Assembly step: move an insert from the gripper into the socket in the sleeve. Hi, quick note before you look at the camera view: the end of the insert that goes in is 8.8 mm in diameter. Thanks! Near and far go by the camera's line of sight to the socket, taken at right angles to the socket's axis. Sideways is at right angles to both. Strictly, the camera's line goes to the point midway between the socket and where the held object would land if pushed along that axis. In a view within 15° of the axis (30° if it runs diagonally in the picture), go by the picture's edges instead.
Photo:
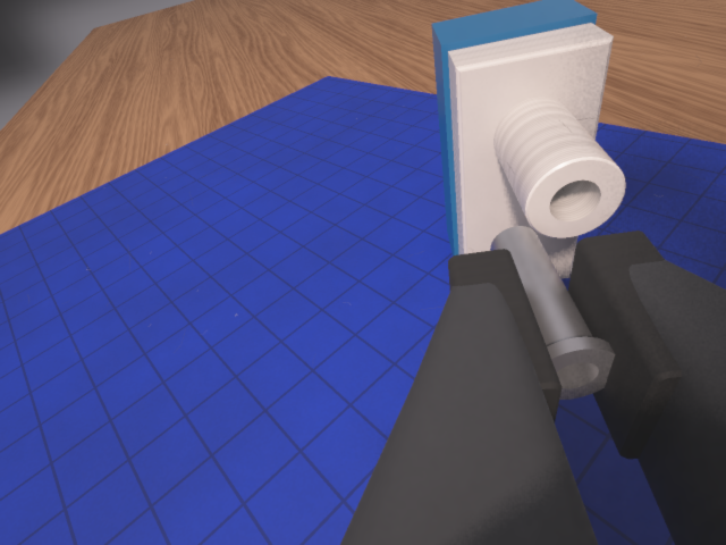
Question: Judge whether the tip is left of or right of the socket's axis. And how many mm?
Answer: 12.8 mm left
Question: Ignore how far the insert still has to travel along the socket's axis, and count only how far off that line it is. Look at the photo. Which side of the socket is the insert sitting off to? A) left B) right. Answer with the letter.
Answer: A
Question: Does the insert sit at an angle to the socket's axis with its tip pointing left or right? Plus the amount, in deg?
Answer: 2° left
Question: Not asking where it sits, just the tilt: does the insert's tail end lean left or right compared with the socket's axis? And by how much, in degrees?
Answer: 2° right
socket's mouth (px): [575, 201]
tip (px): [513, 245]
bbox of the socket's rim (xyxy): [549, 180, 601, 221]
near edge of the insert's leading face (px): [504, 229]
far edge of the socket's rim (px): [582, 218]
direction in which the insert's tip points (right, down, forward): [-0.03, -0.66, 0.75]
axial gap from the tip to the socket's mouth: 4.5 mm
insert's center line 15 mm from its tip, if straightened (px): [536, 302]
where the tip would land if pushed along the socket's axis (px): [508, 231]
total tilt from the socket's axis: 2°
